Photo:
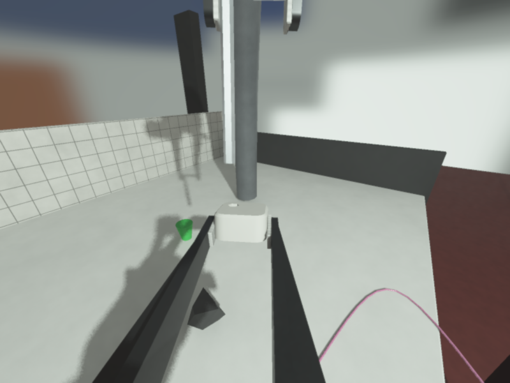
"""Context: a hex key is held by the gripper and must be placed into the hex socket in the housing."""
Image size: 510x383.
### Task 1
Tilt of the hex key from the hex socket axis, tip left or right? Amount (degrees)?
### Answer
0 deg

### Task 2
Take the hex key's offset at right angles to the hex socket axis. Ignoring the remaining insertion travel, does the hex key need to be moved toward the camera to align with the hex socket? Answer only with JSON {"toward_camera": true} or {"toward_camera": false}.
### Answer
{"toward_camera": false}

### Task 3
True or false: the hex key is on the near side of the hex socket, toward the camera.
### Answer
True

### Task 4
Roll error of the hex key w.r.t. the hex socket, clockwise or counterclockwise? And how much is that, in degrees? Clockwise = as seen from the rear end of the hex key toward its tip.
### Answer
Can't tell exactly from this view: somewhere between 23 deg clockwise and 17 deg counterclockwise. A closer look or another angle would help.

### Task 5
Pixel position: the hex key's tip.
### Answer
(229, 163)

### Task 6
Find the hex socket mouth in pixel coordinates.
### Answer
(233, 205)

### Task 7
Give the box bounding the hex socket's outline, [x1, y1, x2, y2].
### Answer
[228, 203, 238, 206]

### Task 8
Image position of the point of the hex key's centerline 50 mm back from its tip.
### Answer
(227, 67)

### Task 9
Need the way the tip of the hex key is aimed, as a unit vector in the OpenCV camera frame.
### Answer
[-0.01, 0.97, 0.26]

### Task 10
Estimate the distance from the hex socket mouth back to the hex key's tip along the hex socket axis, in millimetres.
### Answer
29.1 mm

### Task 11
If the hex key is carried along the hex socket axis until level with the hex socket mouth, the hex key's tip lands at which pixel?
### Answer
(230, 210)

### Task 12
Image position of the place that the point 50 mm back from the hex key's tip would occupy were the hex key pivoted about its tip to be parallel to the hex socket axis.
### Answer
(228, 69)

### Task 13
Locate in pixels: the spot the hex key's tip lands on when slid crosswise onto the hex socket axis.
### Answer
(233, 161)

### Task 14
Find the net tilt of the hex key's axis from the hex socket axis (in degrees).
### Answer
3 deg
